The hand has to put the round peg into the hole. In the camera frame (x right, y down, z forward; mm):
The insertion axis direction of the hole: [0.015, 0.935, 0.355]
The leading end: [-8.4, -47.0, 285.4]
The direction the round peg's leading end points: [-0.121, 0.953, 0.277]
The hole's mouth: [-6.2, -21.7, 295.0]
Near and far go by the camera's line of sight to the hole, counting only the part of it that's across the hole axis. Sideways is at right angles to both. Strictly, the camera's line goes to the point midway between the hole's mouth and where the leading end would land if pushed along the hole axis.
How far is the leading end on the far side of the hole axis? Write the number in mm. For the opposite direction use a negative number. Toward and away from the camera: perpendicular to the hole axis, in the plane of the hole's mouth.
0

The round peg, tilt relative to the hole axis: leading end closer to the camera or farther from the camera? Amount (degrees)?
closer, 4.4°

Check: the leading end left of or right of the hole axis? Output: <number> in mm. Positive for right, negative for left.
-2

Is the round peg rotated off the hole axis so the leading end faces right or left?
left
